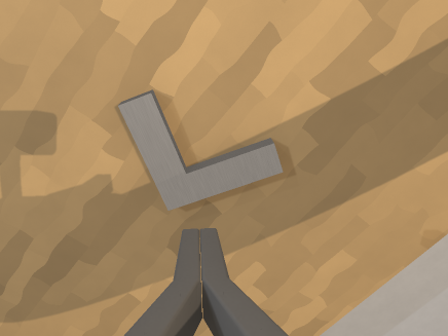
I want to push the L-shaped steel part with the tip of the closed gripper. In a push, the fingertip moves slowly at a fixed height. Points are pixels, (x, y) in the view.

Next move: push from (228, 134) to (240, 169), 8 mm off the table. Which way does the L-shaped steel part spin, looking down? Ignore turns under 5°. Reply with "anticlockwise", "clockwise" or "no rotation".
clockwise
